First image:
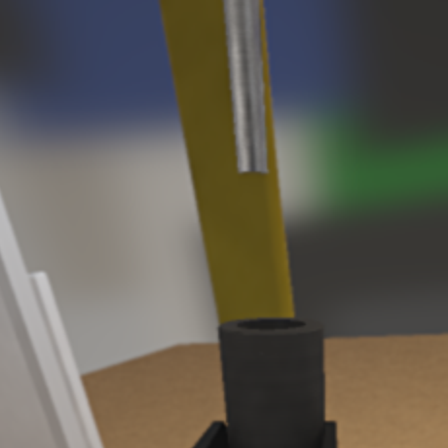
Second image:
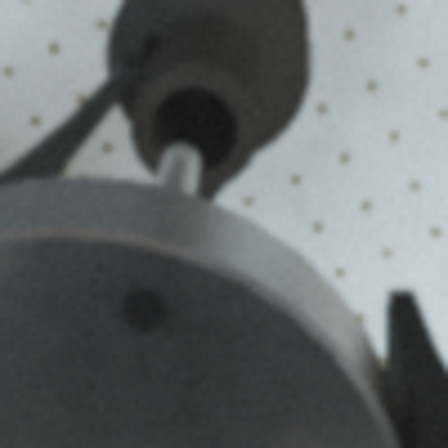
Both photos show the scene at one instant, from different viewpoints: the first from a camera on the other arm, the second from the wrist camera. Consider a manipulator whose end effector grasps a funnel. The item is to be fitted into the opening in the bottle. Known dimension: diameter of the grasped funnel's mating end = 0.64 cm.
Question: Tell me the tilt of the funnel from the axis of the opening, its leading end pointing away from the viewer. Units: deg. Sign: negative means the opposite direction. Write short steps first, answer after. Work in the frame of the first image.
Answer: Leading end at [253, 173]
20 mm back along its center line: [243, 34]
If it were straight, that would be at [244, 35]
The difference has a component of 0.2 px toward the viewer
At about 2.1 px/mm, that's 0.2 / 2.1 = 0.1 mm
Its rear end leans asin(0.1 / 20) = 0° that way
Answer: 0
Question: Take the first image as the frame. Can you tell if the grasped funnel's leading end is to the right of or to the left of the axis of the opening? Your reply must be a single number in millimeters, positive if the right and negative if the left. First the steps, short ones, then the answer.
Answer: Leading end at [253, 173], opening at [271, 324]
Gap along the axis ≈ 26.2 mm
Pushed straight in, it lands at [262, 322]
Its miss has a component of 8.8 px to the left
Scale that way ≈ 5.12 px/mm
Offset = 8.8 / 5.12 = 1.7 mm
Answer: -1.7
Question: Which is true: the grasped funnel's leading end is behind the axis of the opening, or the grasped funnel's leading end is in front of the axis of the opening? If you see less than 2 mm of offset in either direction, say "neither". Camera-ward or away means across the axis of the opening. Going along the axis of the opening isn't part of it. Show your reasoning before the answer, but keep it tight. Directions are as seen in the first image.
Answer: The first image: leading end at [253, 173], opening at [271, 324]
The second image: leading end at [180, 163], opening at [194, 130]
Let g be the gap along the axis, d the offset away from the first image's camera, and s the offset to the right in the first image
s ≈ -1.7 mm
In the first image it looks 26.3 mm out along the axis: 0.99 g + 0.14 d = 26.3
In the second image it looks 4.7 mm out along the axis: 0.3 g - 0.91 d + 0.28 s = 4.7
Solving: g = 26.2 mm, d = 2.9 mm
Answer: Behind
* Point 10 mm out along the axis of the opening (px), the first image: [268, 269]
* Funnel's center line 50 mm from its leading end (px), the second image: [140, 321]
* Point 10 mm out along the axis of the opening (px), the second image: [190, 150]
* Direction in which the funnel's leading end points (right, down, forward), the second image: [-0.01, -0.49, 0.87]
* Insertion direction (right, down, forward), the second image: [-0.01, -0.49, 0.87]
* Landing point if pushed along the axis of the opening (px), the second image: [193, 110]
